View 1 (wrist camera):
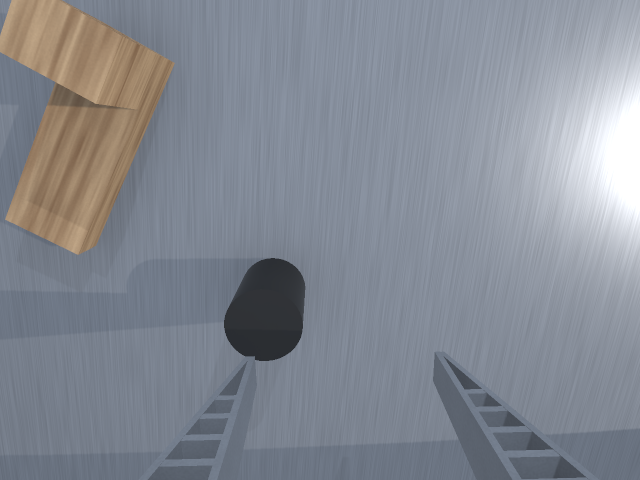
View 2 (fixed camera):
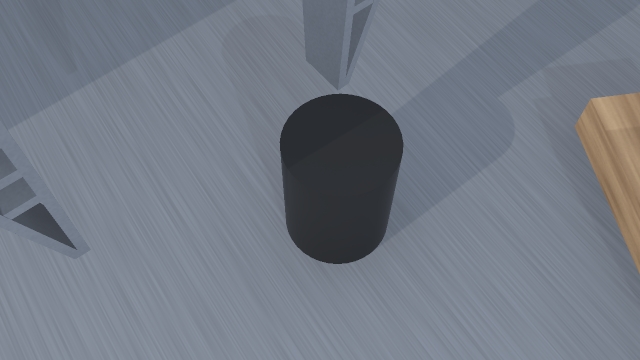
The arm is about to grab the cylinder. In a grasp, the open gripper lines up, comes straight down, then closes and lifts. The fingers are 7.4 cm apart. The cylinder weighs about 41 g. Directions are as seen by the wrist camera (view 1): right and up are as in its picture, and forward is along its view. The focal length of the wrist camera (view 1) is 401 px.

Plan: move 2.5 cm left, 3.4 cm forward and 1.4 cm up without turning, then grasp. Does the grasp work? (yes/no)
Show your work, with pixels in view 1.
Open fingertips: (216, 321) and (364, 317)
Their height above the table: 2.7 cm
Way in: clear.
The fingers overlap it by 1.9 cm from their tips.
Width at the pads: 3.4 cm
Once gripped, the pads press on it head-on.
Weight: about 41 g
Center of mass: (269, 305), 0.6 cm horizontally from the middle of where it's gripped
The pads can hold that.
Answer: yes

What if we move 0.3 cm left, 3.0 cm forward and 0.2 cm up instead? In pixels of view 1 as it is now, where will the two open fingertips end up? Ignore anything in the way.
(259, 346) and (410, 342)

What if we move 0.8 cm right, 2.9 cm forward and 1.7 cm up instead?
(282, 316) and (433, 312)
